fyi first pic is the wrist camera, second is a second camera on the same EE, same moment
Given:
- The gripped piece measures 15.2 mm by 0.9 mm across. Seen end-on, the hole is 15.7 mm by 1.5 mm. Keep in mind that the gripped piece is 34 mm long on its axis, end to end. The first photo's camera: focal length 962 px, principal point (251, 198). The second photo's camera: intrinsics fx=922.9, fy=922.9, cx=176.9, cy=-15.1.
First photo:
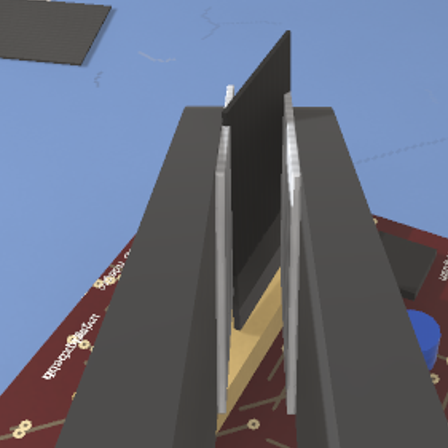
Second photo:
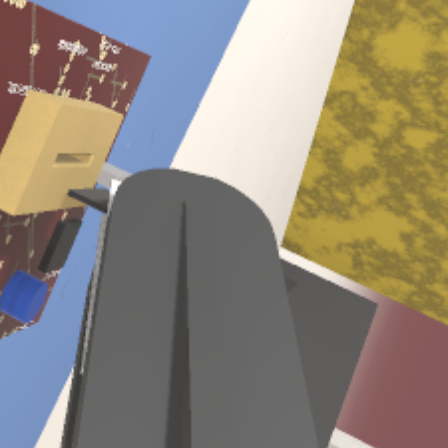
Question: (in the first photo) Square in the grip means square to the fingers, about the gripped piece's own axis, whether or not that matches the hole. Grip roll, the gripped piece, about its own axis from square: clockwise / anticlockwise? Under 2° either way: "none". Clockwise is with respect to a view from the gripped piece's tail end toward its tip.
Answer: clockwise
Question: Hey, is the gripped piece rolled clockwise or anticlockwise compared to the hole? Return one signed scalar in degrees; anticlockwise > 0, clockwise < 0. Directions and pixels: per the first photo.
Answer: 0
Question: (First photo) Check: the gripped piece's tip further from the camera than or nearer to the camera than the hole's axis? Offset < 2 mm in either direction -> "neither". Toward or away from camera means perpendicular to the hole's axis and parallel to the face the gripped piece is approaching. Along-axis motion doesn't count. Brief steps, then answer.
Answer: The first photo: tip at (264, 286), hole at (194, 329)
The second photo: tip at (86, 191), hole at (74, 159)
Let g be the gap along the axis, d the offset away from the first photo's camera, and s the offset to the right in the first photo
s ≈ 8.8 mm
In the first photo it looks 4.6 mm out along the axis: 0.64 g + 0.76 d - 0.04 s = 4.6
In the second photo it looks 3.7 mm out along the axis: 0.95 g + 0.24 d + 0.18 s = 3.7
Solving: g = 0.7 mm, d = 5.9 mm
Answer: further
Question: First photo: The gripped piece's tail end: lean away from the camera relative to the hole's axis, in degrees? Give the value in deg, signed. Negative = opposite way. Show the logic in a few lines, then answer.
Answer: If it were straight, the gripped piece would be seen about 42° from end-on
It's seen about 40° from end-on
Its tail end leans 42 - 40 = 2° nearer to the camera, so its tip points further from the camera
Answer: -2
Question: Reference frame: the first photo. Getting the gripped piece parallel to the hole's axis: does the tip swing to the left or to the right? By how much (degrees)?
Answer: 1° left
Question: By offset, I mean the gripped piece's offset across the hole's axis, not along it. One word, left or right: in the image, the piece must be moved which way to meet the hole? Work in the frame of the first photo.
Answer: left
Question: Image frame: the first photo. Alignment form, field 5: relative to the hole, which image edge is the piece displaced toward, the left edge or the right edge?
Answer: Right edge
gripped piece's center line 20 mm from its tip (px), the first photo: (260, 170)
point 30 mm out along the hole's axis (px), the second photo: (264, 249)
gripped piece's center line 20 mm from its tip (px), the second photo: (201, 247)
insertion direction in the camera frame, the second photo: [-0.89, -0.35, 0.27]
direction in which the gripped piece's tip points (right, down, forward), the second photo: [-0.88, -0.35, 0.31]
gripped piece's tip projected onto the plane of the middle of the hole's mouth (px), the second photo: (82, 189)
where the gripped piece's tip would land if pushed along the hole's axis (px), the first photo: (264, 290)
